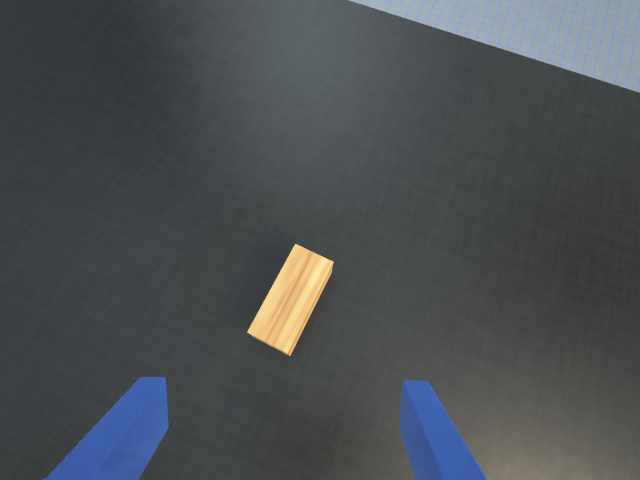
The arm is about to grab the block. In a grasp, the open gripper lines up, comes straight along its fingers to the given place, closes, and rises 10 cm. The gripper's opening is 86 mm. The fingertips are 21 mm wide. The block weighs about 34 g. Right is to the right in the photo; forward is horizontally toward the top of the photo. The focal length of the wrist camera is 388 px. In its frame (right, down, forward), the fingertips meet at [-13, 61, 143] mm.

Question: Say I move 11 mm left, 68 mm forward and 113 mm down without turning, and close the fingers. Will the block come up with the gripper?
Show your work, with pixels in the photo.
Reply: Open fingertips: [221, 288] and [344, 290]
Their height above the table: 13 mm
Way in: clear.
The fingers overlap it by 24 mm from their tips.
Width at the pads: 36 mm
Once gripped, the pads press on it head-on.
Weight: about 34 g
Center of mass: [292, 300]
The pads can hold that.
Answer: Yes.

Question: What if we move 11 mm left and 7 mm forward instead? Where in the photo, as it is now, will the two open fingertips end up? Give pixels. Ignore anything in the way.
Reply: [138, 383] and [369, 386]

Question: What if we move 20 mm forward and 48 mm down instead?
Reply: [206, 355] and [377, 358]

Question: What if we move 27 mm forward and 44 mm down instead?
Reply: [205, 340] and [378, 342]

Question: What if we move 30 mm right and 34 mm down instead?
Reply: [261, 398] and [451, 401]
